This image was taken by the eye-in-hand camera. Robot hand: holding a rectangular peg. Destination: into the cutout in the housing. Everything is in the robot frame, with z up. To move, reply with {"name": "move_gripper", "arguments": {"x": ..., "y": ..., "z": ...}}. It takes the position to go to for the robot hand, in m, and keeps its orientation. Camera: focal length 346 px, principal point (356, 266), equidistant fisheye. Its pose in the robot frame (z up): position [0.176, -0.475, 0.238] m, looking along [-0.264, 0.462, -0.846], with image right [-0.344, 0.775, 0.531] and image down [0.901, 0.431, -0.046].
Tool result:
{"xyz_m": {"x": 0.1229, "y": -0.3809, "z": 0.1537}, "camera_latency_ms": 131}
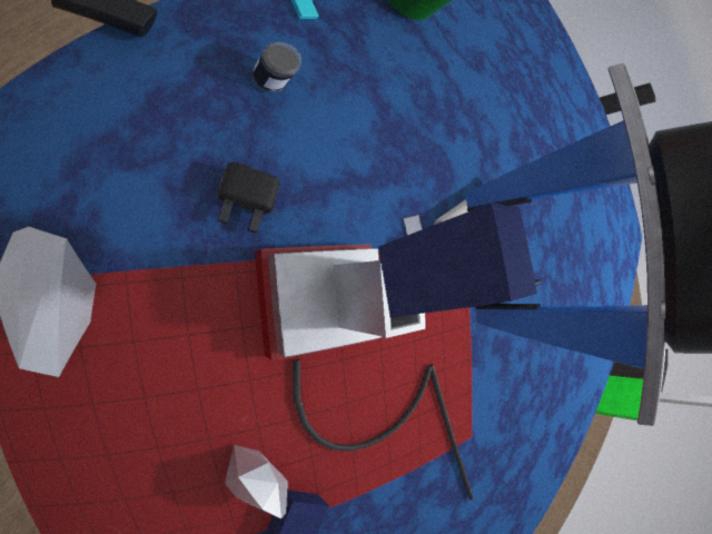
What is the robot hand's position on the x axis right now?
0.1229 m

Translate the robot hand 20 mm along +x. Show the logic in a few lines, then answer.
Now at {"x": 0.1229, "y": -0.3809, "z": 0.1537}
Move by {"x": 0.0200, "y": 0.0000, "z": 0.0000}
x: 0.1229 + 0.0200 = 0.1429
y: -0.3809 + 0.0000 = -0.3809
z: 0.1537 + 0.0000 = 0.1537
Answer: {"name": "move_gripper", "arguments": {"x": 0.1429, "y": -0.3809, "z": 0.1537}}
